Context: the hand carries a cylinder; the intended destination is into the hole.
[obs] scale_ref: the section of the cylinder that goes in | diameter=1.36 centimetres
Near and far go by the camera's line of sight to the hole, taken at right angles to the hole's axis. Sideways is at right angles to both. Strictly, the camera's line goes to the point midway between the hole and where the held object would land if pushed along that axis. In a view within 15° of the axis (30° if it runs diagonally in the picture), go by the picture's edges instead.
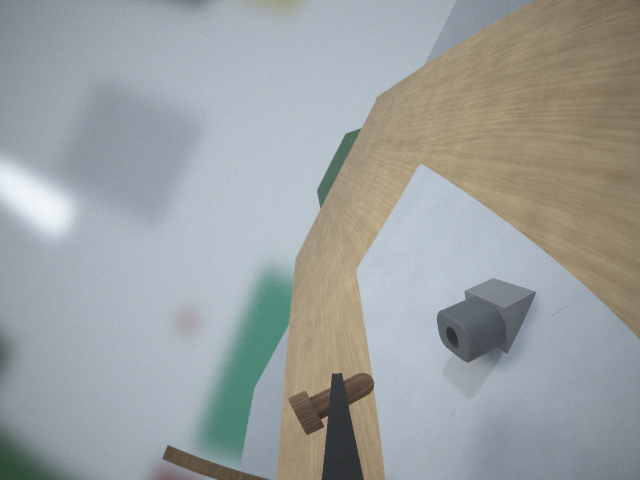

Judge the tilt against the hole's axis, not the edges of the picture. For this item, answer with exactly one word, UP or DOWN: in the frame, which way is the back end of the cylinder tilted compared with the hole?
DOWN
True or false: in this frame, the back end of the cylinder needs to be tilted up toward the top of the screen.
True
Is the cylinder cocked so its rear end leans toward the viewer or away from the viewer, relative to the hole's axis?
Toward
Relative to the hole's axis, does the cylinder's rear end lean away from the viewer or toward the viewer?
Toward
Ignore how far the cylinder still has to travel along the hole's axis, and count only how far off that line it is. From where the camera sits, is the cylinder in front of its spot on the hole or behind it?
in front
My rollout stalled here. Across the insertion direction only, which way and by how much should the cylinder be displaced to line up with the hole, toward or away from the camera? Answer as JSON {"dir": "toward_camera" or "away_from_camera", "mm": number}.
{"dir": "away_from_camera", "mm": 9.1}
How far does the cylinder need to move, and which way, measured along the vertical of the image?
4.9 mm toward the top
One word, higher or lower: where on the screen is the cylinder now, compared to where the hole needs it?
lower
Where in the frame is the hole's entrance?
[452, 337]
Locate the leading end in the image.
[372, 378]
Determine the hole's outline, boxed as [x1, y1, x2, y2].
[446, 326, 458, 348]
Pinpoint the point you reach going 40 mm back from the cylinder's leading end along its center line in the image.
[307, 412]
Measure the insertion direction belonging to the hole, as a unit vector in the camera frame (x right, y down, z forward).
[0.95, -0.28, 0.11]
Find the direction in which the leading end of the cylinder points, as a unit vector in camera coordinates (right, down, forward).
[0.89, -0.37, 0.27]
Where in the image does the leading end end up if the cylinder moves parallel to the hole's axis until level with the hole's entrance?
[460, 342]
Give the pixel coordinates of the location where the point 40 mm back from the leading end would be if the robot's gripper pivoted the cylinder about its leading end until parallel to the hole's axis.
[303, 401]
